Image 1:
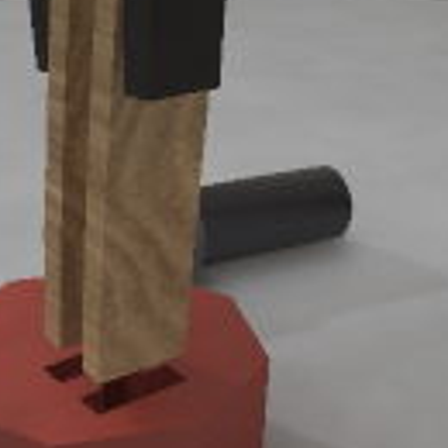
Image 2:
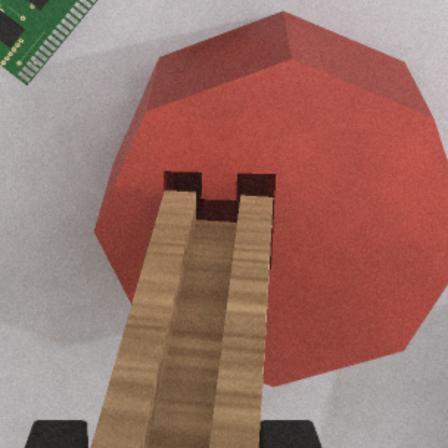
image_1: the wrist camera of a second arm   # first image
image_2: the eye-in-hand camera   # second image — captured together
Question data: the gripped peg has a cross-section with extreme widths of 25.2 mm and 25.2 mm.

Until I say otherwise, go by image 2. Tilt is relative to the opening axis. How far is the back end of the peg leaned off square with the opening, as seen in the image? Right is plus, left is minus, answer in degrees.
-4°
